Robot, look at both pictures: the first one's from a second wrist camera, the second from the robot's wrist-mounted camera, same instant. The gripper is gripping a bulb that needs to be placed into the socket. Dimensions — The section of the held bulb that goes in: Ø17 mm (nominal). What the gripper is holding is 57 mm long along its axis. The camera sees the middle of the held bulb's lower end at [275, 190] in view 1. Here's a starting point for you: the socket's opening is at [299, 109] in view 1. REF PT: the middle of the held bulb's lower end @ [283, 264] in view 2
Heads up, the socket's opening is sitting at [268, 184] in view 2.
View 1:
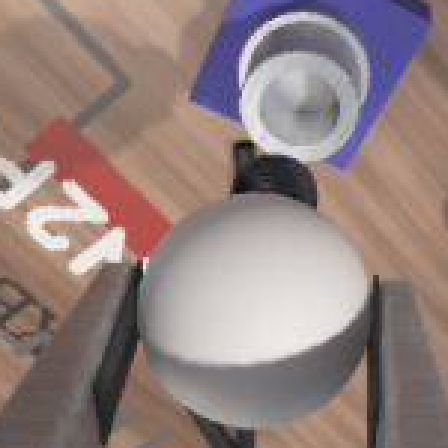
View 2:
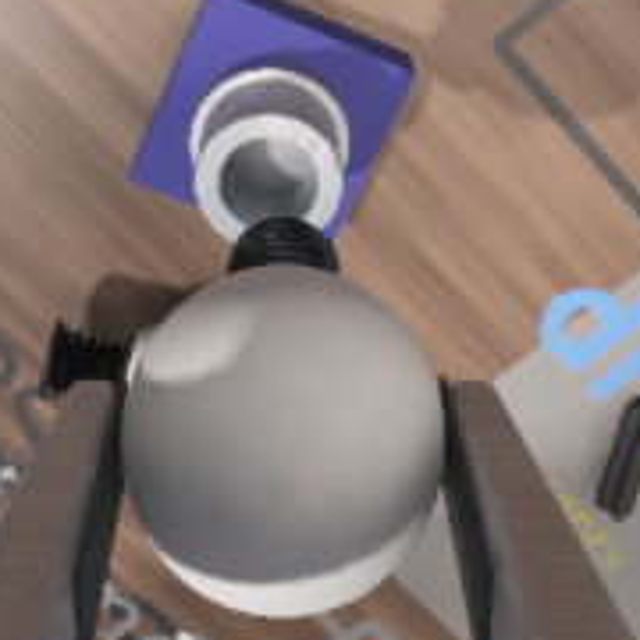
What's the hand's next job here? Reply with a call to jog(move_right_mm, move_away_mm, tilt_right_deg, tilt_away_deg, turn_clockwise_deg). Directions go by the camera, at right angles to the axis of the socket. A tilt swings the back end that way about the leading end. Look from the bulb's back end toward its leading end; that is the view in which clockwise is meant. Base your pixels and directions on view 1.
jog(2.4, -2.3, 0, 0, 0)
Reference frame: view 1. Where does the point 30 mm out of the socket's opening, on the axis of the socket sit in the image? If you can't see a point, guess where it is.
[289, 175]
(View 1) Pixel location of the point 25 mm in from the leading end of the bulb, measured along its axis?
[263, 262]
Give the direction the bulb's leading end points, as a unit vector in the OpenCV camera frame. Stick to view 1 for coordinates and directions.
[0.08, -0.59, 0.80]
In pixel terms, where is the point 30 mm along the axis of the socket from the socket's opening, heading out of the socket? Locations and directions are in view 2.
[266, 268]
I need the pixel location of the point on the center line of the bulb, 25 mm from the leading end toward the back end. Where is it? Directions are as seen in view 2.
[283, 361]
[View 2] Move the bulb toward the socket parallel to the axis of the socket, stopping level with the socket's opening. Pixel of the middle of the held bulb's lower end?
[283, 173]
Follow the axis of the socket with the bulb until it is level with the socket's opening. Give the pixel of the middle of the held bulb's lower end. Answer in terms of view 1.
[287, 117]
